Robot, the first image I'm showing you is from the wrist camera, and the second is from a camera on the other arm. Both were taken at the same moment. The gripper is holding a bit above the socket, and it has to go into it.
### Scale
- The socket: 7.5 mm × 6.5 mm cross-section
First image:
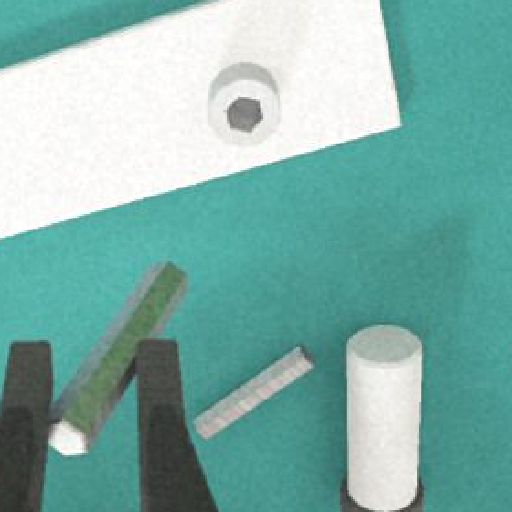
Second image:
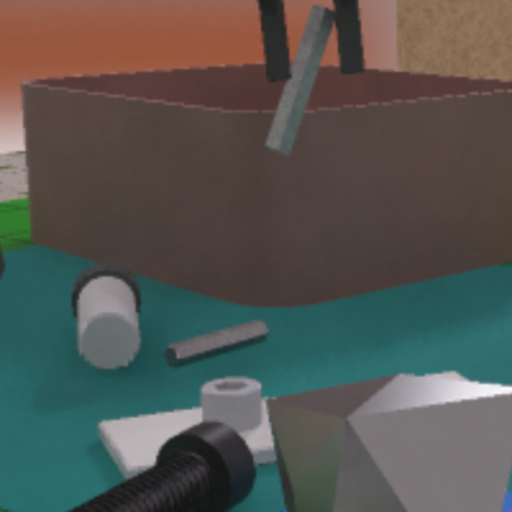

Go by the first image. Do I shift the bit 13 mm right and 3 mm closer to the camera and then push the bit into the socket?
Not yet. Swing the bit's tail end 20.6 degrees right and 6.8 degrees closer to the camera, pivoting on its tip. Twist it 18.3 degrees counterclockwise, as seen from its tail end. Then make that move, and guide it straight in.
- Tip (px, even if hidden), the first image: (169, 277)
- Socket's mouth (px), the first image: (244, 114)
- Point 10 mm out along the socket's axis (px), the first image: (246, 135)
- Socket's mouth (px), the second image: (231, 385)
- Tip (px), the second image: (276, 151)
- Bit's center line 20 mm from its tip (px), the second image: (304, 68)
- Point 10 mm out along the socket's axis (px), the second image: (229, 344)
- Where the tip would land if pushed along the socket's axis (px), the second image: (284, 378)
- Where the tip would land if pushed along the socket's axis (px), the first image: (179, 132)
